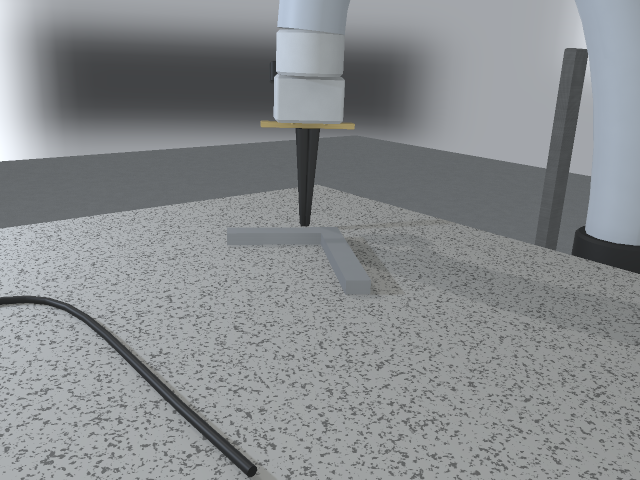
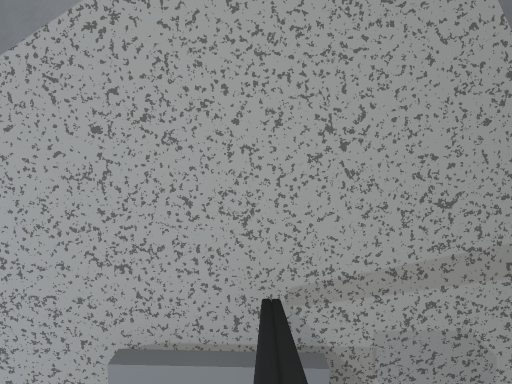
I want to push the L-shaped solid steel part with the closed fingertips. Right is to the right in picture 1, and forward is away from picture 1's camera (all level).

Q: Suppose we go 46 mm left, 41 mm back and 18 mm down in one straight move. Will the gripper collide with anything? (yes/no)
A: yes
